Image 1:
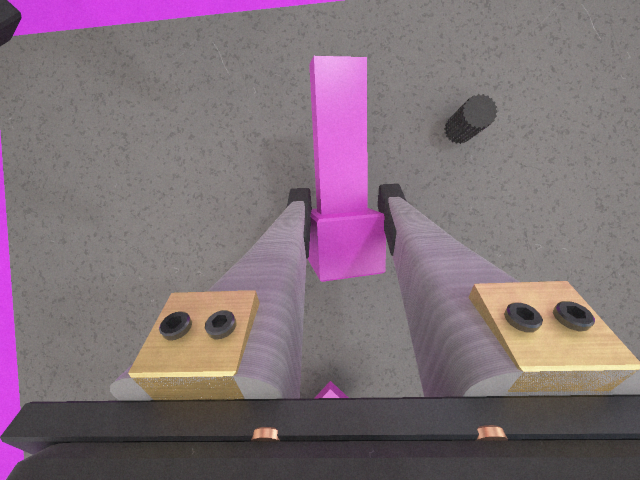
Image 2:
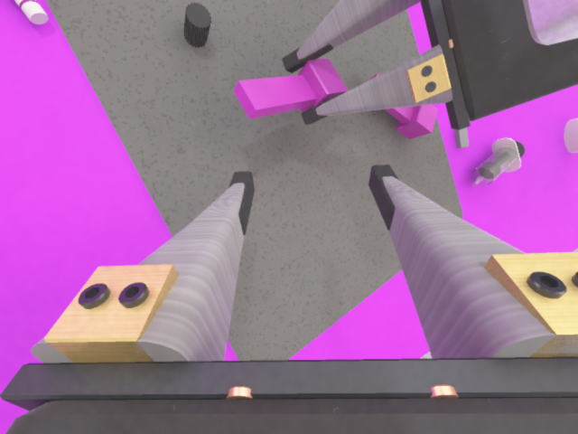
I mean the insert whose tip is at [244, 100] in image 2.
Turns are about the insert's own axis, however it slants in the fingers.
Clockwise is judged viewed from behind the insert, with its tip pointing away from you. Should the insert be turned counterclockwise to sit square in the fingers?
yes
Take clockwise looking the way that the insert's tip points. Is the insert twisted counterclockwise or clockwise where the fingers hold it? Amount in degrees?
15 deg clockwise
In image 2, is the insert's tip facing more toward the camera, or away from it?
toward
